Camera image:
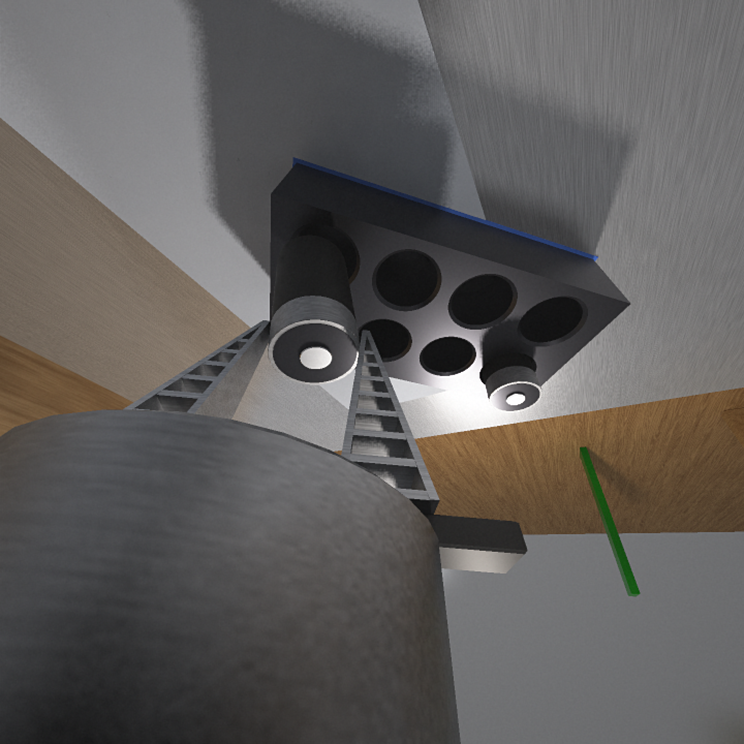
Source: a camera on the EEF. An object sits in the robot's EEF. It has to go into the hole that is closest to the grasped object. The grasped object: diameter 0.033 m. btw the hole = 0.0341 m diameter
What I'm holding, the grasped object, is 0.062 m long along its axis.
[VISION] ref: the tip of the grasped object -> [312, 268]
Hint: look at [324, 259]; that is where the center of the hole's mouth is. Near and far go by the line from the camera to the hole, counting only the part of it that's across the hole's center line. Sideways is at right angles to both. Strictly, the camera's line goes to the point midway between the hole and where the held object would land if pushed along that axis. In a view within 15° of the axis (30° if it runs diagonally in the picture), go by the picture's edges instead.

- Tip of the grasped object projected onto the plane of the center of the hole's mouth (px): [317, 255]
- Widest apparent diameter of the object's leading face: 69 px
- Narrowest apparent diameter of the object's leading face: 61 px

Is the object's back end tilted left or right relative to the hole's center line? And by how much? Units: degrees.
Right, 11.4 degrees

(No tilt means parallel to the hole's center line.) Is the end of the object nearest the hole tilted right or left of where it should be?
left
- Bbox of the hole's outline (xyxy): [291, 226, 356, 288]
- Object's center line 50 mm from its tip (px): [315, 335]
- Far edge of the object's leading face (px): [303, 295]

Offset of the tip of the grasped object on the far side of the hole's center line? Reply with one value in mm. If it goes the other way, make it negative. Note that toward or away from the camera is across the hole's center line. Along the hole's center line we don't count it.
-1
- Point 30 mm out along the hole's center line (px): [312, 291]
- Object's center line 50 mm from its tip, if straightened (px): [286, 335]
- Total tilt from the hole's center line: 12.4 degrees
